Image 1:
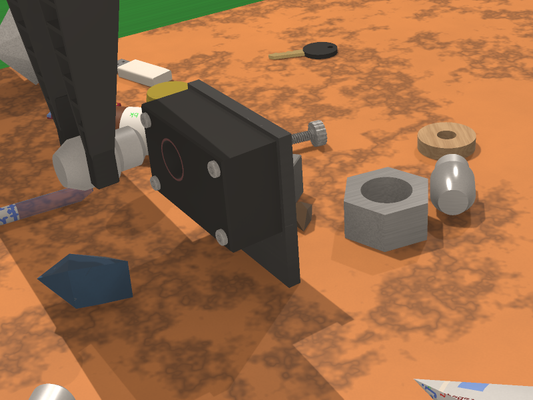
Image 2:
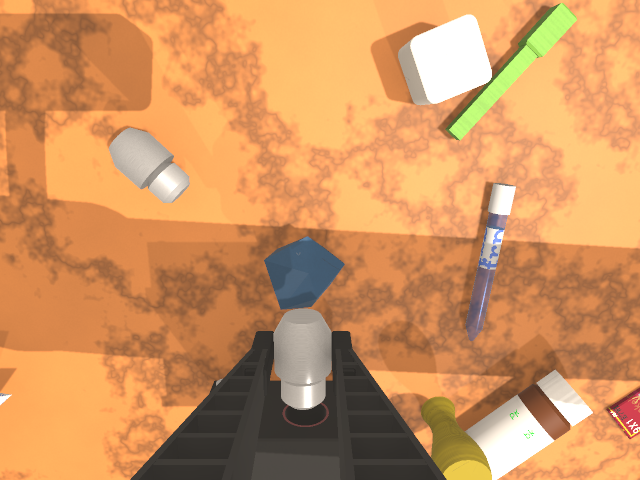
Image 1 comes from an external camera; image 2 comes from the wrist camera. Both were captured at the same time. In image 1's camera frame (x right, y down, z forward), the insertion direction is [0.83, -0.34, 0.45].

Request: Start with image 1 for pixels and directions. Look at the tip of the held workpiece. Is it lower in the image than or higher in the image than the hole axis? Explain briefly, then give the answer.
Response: Leading end at [139, 143], hole at [172, 159]
Gap along the axis ≈ 14.2 mm
Pushed straight in, it lands at [169, 133]
Its miss has a component of 26.1 px up in the image
Scale that way ≈ 2.35 px/mm
Offset = 26.1 / 2.35 = 11.1 mm
Final answer: Higher
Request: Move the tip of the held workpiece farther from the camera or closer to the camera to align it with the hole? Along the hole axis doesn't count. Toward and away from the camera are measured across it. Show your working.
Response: Image 1: leading end at [139, 143], hole at [172, 159]
Image 2: leading end at [303, 400], hole at [305, 412]
Let g be the gap along the axis, d the offset away from image 1's camera, and s the offset downward in image 1
s ≈ -11.1 mm
In image 1 it looks 10.6 mm out along the axis: 0.93 g + 0.37 d + 0.01 s = 10.6
In image 2 it looks -0.9 mm across the axis (right is positive): 0.89 d - 0.46 s = -0.9
Solving: g = 14.2 mm, d = -6.7 mm
Final answer: Farther
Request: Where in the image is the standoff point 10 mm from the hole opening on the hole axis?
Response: [151, 167]
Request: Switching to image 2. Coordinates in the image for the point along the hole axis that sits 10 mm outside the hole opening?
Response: [305, 391]
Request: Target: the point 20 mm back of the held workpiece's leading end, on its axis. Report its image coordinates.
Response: [302, 353]
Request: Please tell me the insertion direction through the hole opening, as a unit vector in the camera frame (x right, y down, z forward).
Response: [0.00, 0.97, 0.25]
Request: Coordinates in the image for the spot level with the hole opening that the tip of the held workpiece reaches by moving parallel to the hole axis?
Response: [303, 432]
